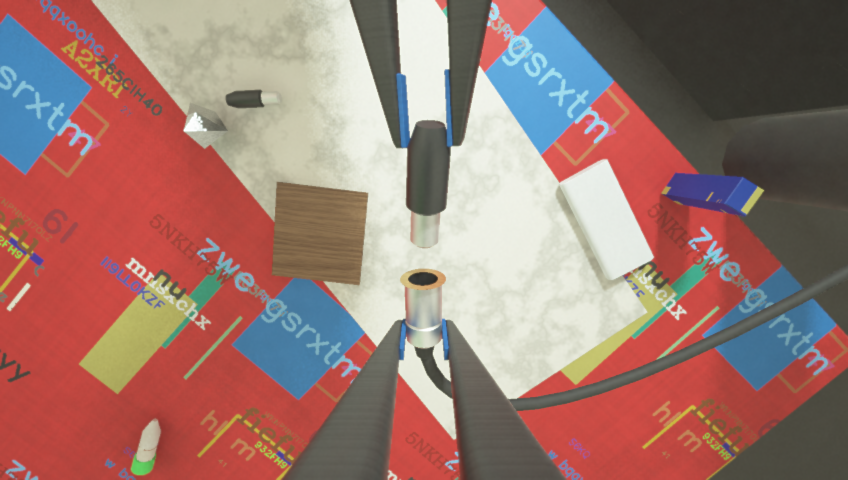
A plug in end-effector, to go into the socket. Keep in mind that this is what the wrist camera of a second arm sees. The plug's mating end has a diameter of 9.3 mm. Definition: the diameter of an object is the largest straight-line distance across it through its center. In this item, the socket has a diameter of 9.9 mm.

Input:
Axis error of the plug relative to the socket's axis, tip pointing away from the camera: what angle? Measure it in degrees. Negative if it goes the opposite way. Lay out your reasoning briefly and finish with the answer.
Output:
Tip at [424, 243]
30 mm back along its center line: [428, 155]
If it were straight, that would be at [422, 150]
The difference has a component of 3.2 px nearer to the camera
At about 0.65 px/mm, that's 3.2 / 0.65 = 4.9 mm
Its back end leans asin(4.9 / 30) = 9° that way, so its tip points further from the camera
Final answer: 9
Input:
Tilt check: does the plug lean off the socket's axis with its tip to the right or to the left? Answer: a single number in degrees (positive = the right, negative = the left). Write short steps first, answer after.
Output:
Tip at [424, 243]
30 mm back along its center line: [428, 155]
If it were straight, that would be at [422, 150]
The difference has a component of 5.9 px to the right
At about 3.39 px/mm, that's 5.9 / 3.39 = 1.7 mm
Its back end leans asin(1.7 / 30) = 3° that way, so its tip points to the left
Final answer: -3
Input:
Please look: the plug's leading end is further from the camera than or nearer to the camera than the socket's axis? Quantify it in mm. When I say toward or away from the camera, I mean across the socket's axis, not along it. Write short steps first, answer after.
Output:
Tip at [424, 243], socket at [423, 278]
Gap along the axis ≈ 11.4 mm
Pushed straight in, it lands at [424, 274]
Its miss has a component of 4.5 px further from the camera
Scale that way ≈ 1.37 px/mm
Offset = 4.5 / 1.37 = 3.3 mm
Final answer: Further, 3.3 mm
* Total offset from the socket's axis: 3.3 mm
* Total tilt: 10 degrees
